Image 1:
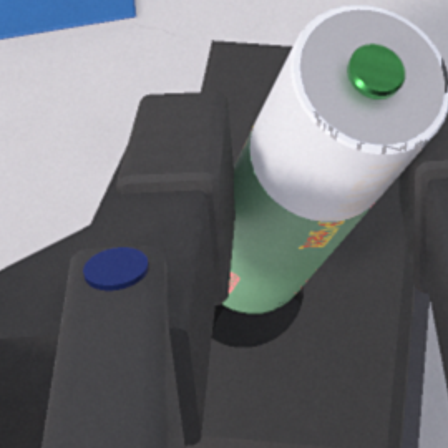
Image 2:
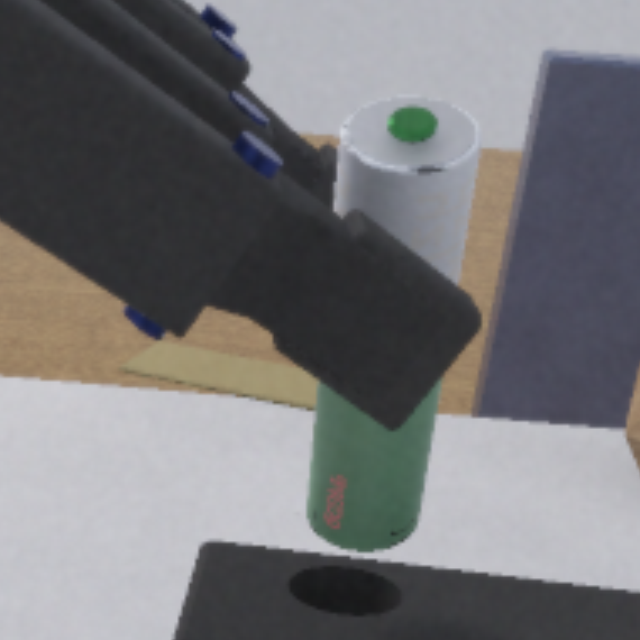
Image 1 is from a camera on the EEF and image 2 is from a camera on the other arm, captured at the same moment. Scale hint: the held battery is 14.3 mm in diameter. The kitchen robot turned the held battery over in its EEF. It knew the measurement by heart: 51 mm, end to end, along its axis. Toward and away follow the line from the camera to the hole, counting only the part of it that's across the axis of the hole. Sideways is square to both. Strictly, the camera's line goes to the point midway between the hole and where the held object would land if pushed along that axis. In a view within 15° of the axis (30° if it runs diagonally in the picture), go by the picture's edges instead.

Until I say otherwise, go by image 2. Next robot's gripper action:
Swing the held battery's rear end 19.4 deg farther from the camera, pivoting on its tip. Move the held battery 1 mm left and 2 mm farther from the camera. Then guide it straight in.
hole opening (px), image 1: [247, 293]
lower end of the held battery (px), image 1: [251, 258]
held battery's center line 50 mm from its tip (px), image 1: [374, 75]
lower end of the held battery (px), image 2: [362, 515]
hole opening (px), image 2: [345, 590]
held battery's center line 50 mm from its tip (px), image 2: [411, 130]
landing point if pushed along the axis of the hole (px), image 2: [349, 596]
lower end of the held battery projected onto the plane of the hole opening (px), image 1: [261, 290]
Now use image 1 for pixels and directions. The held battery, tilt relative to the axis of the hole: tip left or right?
left
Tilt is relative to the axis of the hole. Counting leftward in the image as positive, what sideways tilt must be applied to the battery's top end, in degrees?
16.4°
